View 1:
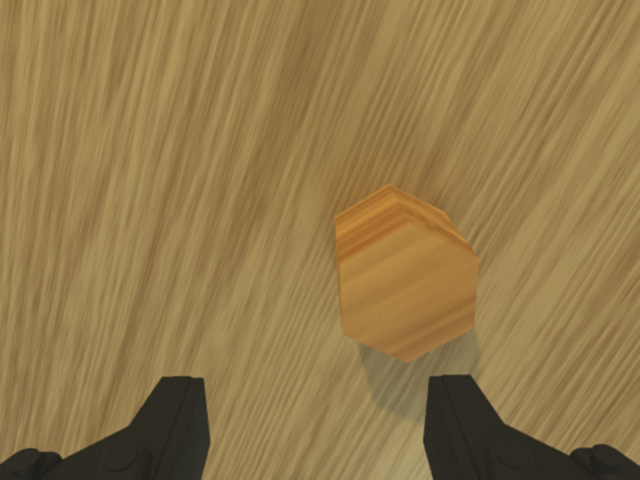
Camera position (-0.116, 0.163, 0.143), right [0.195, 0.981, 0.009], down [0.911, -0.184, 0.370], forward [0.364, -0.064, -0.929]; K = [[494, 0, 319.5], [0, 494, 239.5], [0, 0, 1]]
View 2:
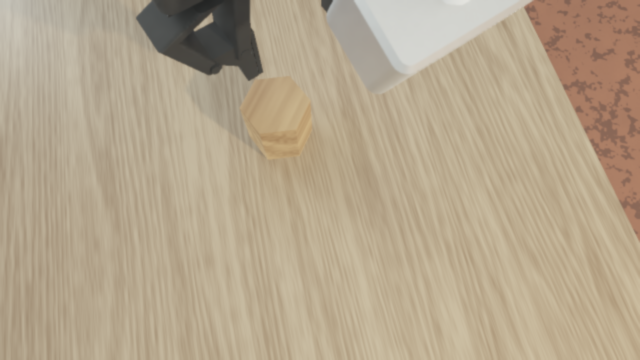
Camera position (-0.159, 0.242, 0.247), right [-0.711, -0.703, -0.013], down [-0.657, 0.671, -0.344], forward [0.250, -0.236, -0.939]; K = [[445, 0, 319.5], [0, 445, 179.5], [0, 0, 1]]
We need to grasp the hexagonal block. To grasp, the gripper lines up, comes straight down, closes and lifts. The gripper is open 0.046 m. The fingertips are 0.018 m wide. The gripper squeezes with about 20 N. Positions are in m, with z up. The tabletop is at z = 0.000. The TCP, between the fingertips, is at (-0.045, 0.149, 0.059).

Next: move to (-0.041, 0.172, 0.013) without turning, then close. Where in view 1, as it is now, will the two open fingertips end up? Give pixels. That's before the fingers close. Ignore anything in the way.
(318, 303) and (471, 302)

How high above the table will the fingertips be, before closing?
0.013 m

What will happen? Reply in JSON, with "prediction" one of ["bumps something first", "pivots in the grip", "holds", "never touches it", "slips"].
{"prediction": "holds"}
